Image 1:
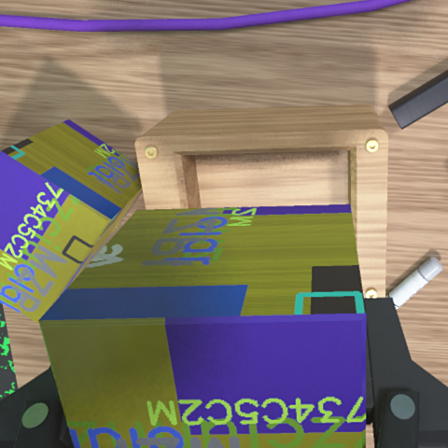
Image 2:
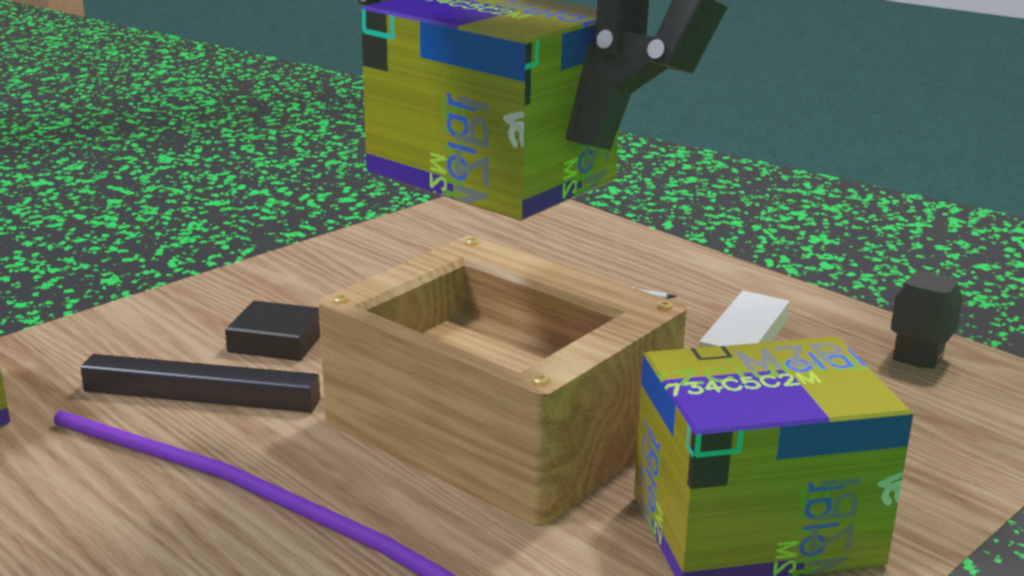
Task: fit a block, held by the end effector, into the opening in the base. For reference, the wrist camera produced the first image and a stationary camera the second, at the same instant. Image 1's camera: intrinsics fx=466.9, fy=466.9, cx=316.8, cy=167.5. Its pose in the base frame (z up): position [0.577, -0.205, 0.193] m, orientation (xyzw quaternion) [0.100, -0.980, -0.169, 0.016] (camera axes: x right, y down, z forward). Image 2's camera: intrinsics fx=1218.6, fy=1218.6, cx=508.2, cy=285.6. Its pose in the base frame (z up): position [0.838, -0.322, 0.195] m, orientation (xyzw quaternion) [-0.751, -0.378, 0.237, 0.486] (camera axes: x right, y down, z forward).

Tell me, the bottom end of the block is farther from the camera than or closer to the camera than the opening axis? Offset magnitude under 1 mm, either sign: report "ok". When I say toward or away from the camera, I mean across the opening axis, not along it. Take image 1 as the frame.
ok
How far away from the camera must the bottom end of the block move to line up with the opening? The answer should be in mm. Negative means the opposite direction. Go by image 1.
+0.6
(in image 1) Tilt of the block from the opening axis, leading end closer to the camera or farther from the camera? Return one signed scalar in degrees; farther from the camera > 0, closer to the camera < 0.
0
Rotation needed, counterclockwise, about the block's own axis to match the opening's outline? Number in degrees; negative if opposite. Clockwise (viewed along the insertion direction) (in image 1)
0
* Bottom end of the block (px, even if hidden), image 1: (250, 274)
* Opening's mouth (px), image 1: (269, 213)
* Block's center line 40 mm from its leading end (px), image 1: (220, 388)
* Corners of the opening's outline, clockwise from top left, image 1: (179, 157), (350, 151), (351, 266), (195, 270)
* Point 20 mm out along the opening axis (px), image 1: (263, 240)
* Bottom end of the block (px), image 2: (490, 177)
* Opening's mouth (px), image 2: (489, 308)
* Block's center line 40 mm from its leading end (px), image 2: (492, 33)
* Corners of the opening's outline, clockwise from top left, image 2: (363, 305), (464, 259), (616, 312), (519, 367)
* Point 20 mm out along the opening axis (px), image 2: (489, 245)
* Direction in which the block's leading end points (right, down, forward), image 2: [-0.02, 0.91, 0.42]
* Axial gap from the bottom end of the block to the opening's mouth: 41.1 mm
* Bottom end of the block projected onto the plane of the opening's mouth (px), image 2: (489, 311)
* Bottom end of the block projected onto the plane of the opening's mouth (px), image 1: (265, 211)
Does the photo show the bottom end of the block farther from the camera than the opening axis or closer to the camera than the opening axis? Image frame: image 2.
Closer
